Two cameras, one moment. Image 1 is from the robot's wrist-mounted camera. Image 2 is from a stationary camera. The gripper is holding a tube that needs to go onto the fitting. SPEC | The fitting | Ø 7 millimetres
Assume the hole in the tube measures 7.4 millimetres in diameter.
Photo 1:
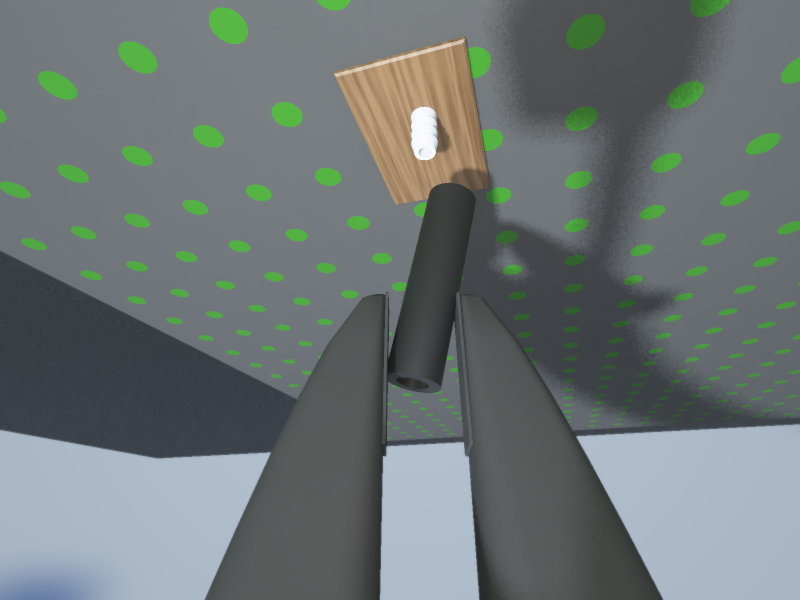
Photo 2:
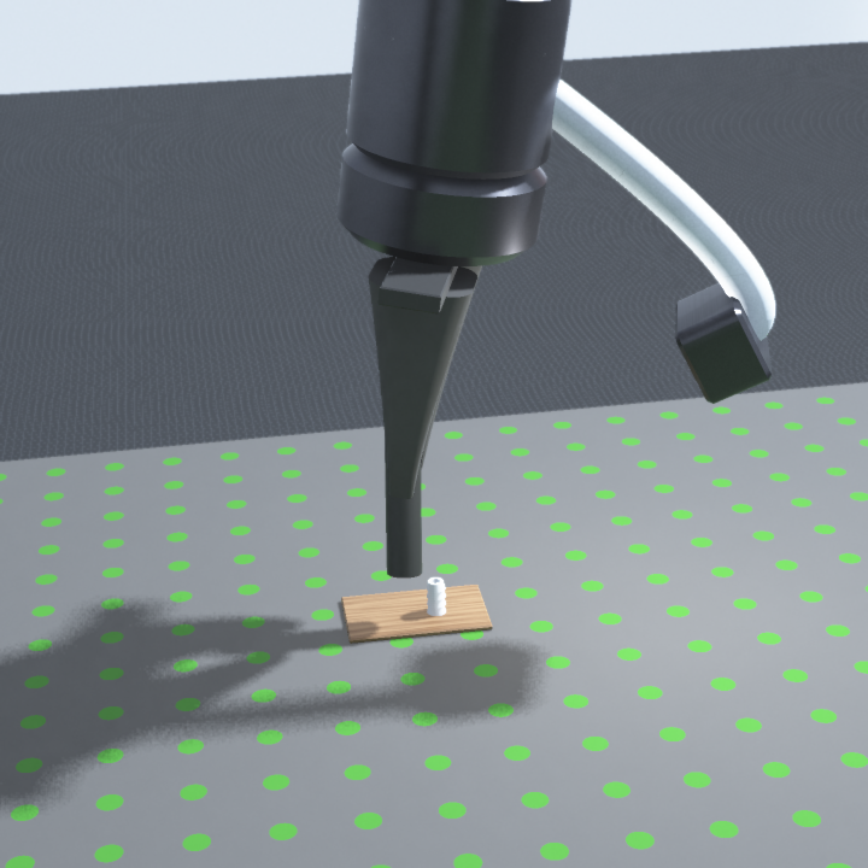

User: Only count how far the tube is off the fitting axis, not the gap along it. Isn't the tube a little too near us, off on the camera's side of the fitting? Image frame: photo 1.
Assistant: No
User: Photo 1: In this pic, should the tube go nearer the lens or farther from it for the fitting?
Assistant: Nearer
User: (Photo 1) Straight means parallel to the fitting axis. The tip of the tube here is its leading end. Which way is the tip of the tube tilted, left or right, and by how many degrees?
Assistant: Right, 13 degrees
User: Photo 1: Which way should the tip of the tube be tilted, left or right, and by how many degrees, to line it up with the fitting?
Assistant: Left, 13 degrees
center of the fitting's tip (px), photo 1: (425, 152)
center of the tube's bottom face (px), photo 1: (452, 198)
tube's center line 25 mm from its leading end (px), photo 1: (435, 277)
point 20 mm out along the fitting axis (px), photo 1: (426, 215)
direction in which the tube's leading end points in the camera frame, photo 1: [0.22, -0.88, 0.43]
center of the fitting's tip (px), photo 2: (435, 580)
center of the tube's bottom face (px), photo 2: (404, 573)
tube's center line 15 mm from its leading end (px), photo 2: (403, 532)
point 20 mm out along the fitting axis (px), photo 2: (434, 531)
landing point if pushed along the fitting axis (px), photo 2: (405, 589)
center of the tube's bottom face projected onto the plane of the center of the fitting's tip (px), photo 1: (451, 179)
